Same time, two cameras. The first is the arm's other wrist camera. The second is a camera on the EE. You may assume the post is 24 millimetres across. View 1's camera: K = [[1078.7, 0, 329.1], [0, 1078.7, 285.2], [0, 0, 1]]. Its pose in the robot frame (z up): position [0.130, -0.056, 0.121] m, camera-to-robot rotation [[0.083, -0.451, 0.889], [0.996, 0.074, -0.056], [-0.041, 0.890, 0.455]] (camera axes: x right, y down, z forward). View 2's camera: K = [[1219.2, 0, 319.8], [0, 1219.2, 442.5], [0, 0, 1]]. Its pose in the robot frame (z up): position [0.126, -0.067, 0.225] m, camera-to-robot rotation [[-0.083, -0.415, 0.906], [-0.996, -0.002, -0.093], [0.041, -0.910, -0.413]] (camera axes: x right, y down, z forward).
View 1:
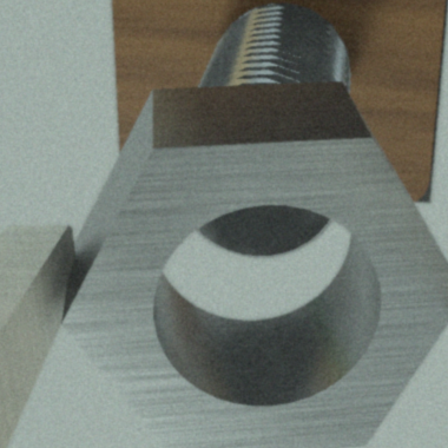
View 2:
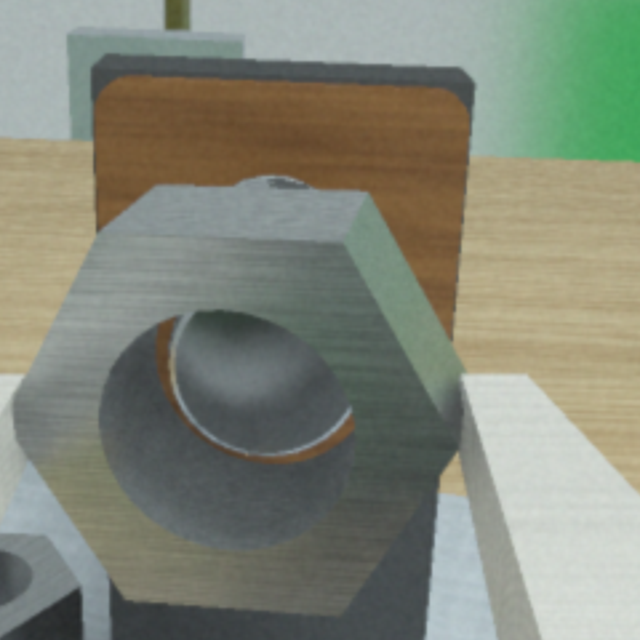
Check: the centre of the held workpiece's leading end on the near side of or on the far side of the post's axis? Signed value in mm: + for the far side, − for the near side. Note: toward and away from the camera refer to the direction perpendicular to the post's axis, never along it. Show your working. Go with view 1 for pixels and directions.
View 1: leading end at (253, 233), post at (257, 180)
View 2: leading end at (265, 361), post at (267, 369)
Let g be the gap along the axis, d the offset away from view 1's camera, and s the offset to the right in view 1
s ≈ 0.9 mm
In view 1 it looks 6.5 mm out along the axis: 0.38 g + 0.93 d - 0.01 s = 6.5
In view 2 it looks -0.9 mm out along the axis: 0.36 g - 0.92 d - 0.16 s = -0.9
Solving: g = 7.7 mm, d = 3.8 mm
So: 3.8
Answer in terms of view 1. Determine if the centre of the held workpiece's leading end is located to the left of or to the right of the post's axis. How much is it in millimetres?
right, 0.9 mm
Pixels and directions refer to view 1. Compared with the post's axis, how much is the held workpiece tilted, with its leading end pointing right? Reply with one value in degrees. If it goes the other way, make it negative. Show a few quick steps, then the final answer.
Leading end at (253, 233)
20 mm back along its center line: (268, 308)
If it were straight, that would be at (237, 308)
The difference has a component of 30.3 px right
At about 9.16 px/mm, that's 30.3 / 9.16 = 3.3 mm
Its rear end leans asin(3.3 / 20) = 9° that way, so its leading end points left
So: -9
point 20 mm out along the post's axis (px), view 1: (242, 245)
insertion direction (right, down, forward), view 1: [0.02, -0.45, 0.89]
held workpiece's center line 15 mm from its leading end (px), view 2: (237, 413)
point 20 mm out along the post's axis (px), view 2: (264, 439)
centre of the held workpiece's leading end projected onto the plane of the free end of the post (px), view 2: (266, 337)
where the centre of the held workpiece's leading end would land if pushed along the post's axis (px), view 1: (258, 208)
